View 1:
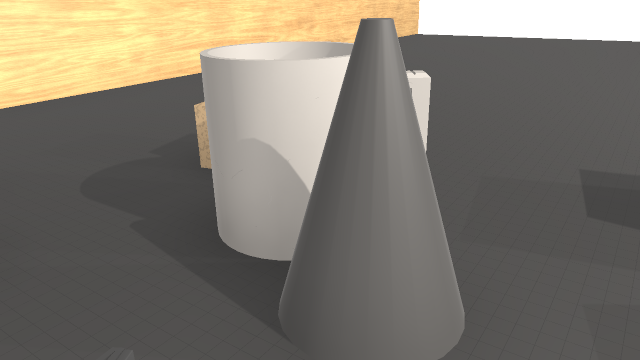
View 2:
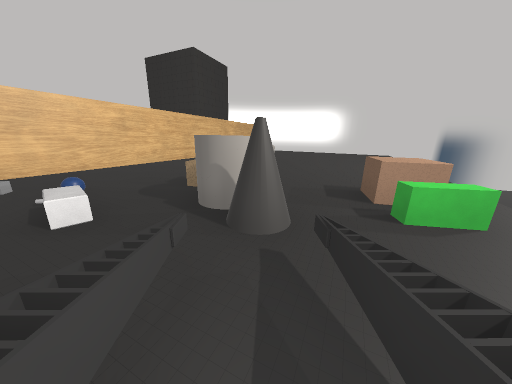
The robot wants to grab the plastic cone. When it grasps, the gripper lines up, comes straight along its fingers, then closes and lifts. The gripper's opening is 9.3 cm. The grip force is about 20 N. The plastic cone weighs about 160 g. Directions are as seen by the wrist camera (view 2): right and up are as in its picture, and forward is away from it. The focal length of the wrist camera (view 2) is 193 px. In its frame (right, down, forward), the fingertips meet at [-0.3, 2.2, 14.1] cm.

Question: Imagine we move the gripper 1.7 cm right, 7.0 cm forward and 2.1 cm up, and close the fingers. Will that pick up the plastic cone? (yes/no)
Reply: yes

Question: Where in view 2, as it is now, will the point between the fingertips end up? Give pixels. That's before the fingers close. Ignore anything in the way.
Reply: [268, 192]

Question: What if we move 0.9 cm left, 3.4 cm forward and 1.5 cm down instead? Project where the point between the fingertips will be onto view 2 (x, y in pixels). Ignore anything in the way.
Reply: [242, 232]

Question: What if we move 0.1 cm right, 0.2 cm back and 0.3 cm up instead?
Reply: [252, 218]

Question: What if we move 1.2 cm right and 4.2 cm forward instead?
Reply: [264, 215]

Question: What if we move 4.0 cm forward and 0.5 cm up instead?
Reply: [252, 210]

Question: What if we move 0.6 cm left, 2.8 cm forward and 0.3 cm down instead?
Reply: [244, 220]

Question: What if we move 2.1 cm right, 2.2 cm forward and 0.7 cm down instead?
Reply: [276, 225]

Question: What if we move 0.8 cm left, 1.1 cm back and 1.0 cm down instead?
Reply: [239, 239]
